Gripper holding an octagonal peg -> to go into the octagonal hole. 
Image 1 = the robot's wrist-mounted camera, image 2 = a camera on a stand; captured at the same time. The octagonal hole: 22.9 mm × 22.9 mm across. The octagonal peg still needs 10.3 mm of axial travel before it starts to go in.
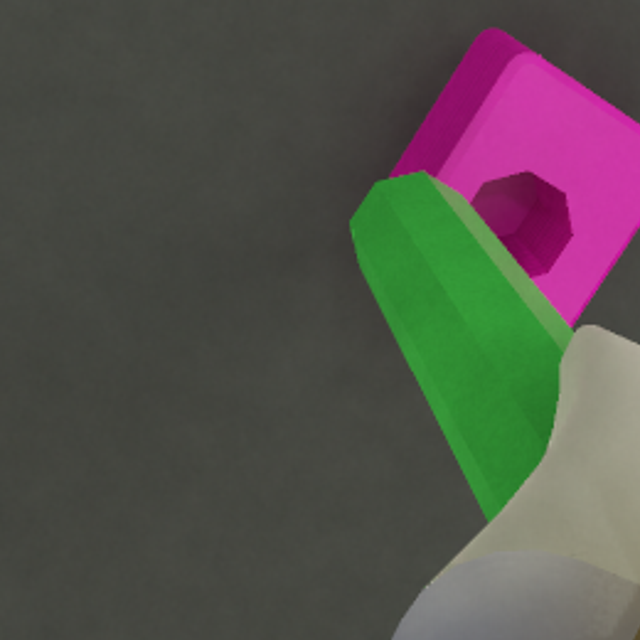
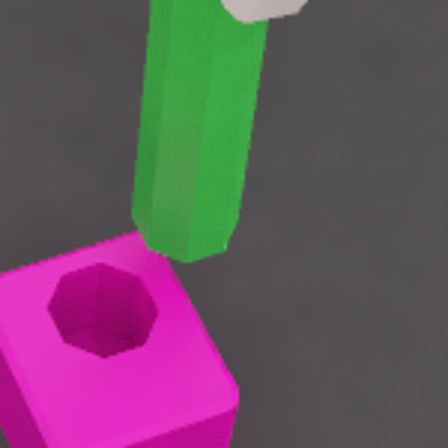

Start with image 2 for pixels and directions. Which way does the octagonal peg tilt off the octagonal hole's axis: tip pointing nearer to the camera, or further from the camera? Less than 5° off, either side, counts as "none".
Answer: none

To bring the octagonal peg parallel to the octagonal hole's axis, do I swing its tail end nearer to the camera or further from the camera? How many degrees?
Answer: Further, 1°

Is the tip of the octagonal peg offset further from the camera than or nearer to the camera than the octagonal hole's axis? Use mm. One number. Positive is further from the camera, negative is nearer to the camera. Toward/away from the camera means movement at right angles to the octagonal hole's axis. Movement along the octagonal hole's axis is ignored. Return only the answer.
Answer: +20

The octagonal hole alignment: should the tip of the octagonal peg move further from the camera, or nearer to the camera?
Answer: Nearer

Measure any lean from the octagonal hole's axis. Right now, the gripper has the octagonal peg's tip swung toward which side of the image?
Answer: Right

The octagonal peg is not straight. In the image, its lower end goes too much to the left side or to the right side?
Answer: right

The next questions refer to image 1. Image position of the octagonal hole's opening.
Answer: (516, 228)

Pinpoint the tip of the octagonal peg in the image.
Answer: (409, 228)

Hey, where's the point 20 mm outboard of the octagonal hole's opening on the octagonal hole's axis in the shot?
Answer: (544, 262)

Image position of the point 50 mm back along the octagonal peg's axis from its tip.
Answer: (480, 338)

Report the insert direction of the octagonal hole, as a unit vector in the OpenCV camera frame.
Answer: [-0.34, -0.40, 0.85]

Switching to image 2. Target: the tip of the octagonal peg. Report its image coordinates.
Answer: (184, 221)

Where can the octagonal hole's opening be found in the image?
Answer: (102, 309)

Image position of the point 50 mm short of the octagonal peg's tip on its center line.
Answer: (201, 82)

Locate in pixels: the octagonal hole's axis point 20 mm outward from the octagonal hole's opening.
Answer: (110, 257)

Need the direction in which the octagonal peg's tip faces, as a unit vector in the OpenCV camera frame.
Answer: [0.01, 0.68, 0.73]

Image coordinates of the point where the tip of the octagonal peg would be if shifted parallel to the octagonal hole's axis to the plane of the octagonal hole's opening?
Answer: (179, 248)

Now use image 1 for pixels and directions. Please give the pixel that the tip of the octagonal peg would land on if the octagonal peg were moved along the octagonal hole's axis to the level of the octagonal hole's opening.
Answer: (399, 211)

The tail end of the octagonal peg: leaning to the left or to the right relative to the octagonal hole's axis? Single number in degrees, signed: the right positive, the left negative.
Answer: +2
